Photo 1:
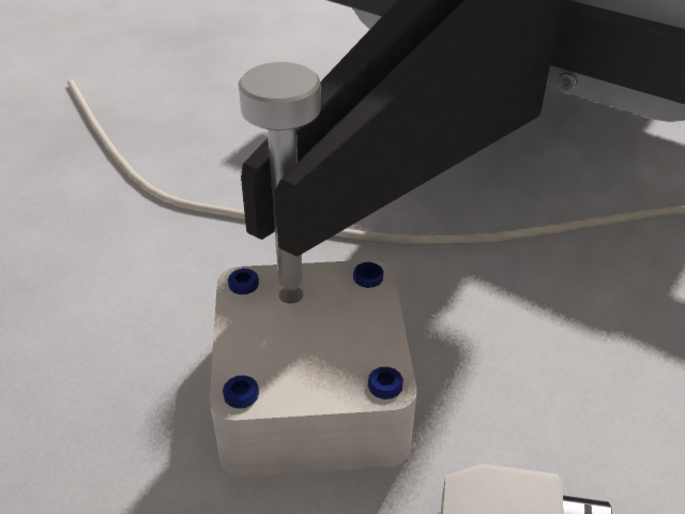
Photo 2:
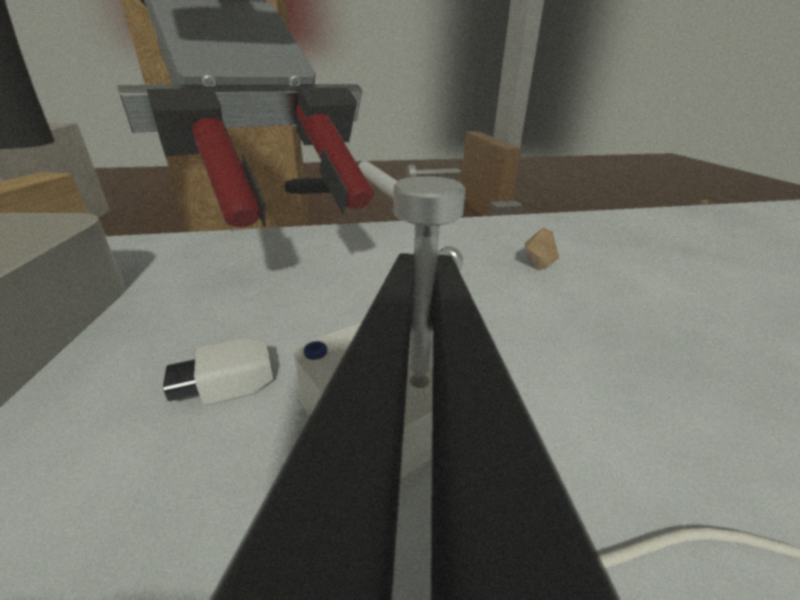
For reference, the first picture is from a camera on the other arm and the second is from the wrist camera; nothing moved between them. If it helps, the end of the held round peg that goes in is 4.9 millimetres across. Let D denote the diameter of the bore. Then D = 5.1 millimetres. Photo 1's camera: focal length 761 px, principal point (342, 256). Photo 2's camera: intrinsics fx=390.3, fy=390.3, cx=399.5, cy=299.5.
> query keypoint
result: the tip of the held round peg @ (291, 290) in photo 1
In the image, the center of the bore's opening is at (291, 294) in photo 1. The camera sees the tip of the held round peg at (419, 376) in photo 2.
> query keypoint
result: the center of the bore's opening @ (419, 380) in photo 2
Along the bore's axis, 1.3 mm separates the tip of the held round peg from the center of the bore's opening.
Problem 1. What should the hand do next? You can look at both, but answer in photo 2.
It's lined up and straight, so guide it straight in.

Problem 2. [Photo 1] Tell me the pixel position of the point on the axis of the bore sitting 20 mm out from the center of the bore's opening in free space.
(286, 216)

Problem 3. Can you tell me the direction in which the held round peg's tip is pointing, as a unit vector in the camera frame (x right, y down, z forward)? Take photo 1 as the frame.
[0.00, 0.75, 0.66]

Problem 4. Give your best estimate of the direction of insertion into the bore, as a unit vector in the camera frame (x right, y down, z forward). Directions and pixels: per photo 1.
[0.00, 0.75, 0.66]

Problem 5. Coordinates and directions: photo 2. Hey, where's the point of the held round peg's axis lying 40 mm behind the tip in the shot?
(427, 218)

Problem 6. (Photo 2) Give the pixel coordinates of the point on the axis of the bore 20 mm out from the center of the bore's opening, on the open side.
(423, 312)

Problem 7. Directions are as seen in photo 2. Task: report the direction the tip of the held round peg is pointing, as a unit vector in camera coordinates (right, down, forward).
[-0.01, 0.86, 0.52]

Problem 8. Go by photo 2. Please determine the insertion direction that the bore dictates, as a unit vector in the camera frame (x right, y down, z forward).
[-0.01, 0.86, 0.52]

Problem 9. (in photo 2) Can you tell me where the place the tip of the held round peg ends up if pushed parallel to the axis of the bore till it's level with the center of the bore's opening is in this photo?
(419, 380)

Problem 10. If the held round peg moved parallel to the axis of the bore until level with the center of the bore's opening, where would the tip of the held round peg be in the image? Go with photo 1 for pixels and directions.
(291, 295)
